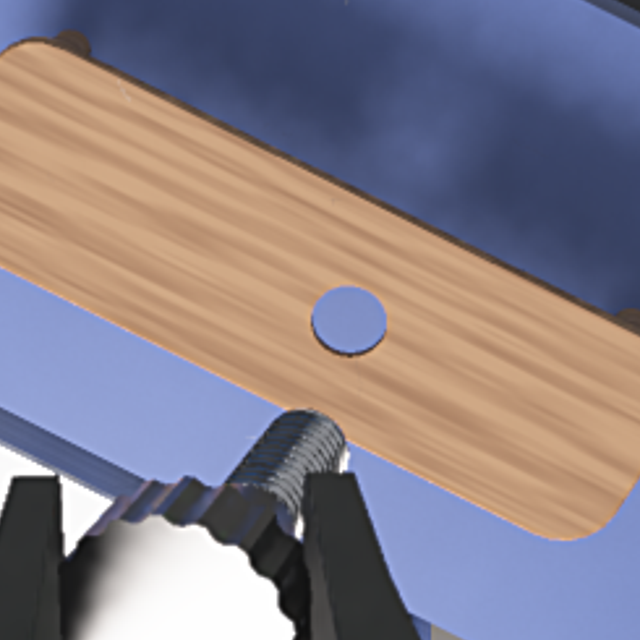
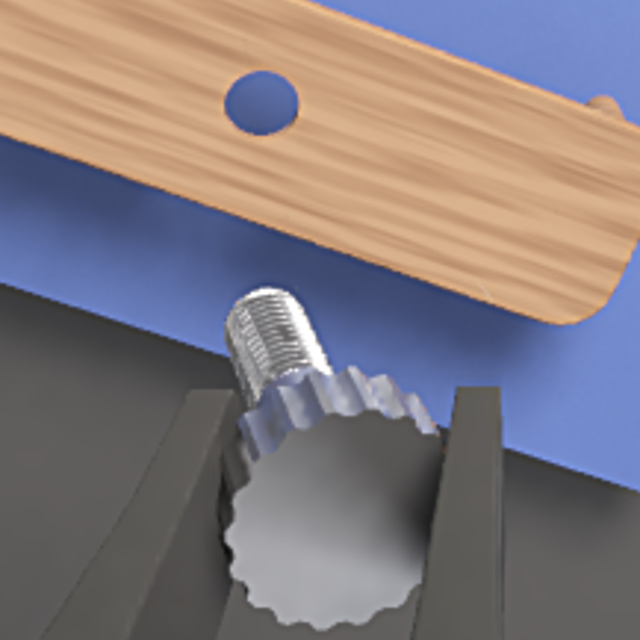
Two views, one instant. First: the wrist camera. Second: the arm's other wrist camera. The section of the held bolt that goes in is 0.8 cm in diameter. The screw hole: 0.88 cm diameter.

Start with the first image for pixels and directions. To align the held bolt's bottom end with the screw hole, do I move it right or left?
Right

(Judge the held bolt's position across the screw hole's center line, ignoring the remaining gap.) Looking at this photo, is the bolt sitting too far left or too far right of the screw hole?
It's sitting too far left.
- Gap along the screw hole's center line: 45.8 mm
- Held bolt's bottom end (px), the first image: x=307, y=446
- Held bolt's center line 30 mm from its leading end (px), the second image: x=332, y=487
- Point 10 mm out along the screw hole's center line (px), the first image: x=341, y=353
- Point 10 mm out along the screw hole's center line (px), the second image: x=261, y=138
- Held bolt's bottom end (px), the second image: x=264, y=325
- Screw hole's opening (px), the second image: x=261, y=106

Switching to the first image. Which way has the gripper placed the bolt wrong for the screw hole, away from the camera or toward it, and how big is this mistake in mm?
Toward the camera, 4.6 mm.

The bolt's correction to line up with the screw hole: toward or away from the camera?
Away

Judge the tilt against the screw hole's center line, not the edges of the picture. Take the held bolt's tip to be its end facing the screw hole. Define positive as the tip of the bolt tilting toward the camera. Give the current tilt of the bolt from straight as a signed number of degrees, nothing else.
2
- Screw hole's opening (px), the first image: x=348, y=321

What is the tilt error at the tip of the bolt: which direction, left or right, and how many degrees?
Right, 11°

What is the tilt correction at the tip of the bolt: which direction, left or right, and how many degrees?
Left, 11°
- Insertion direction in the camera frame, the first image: [0.20, -0.36, 0.91]
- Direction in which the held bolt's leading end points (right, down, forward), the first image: [0.38, -0.35, 0.86]
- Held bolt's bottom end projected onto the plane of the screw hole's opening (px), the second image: x=266, y=143
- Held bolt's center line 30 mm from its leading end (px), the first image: x=192, y=603
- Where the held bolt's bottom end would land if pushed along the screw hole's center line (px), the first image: x=347, y=283
